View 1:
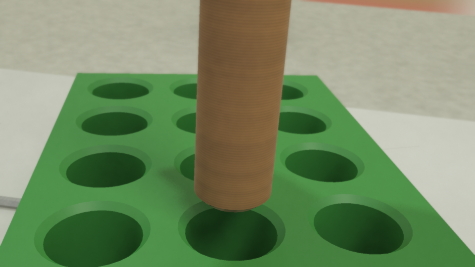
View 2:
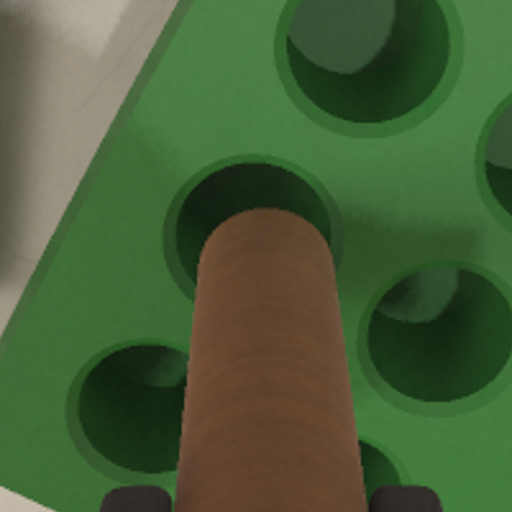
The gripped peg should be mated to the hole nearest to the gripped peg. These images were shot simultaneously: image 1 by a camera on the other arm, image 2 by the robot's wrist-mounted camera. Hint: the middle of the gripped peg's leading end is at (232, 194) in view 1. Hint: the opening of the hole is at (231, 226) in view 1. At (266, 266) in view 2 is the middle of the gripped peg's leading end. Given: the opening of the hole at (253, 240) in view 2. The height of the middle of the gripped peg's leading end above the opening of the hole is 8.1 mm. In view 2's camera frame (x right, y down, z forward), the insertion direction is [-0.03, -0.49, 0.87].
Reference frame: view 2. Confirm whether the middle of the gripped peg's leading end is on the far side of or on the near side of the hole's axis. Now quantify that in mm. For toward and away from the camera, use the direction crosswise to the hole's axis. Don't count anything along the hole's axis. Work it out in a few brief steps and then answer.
View 2: tip at (266, 266), hole at (253, 240)
View 1: tip at (232, 194), hole at (231, 226)
Let g be the gap along the axis, d the offset away from view 2's camera, and s the offset to the right in view 2
s ≈ 1.9 mm
In view 2 it looks 3.8 mm out along the axis: 0.35 g + 0.94 d - 0.01 s = 3.8
In view 1 it looks 7.8 mm out along the axis: 0.82 g + 0.37 d + 0.44 s = 7.8
Solving: g = 8.0 mm, d = 1.1 mm
So: Far side, 1.1 mm
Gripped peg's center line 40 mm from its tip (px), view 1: (242, 41)
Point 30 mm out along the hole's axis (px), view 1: (238, 119)
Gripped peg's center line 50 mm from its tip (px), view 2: (269, 431)
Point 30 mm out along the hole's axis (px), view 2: (253, 320)
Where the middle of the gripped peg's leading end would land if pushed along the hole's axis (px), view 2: (265, 247)
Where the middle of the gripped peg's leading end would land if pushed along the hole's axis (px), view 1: (230, 221)
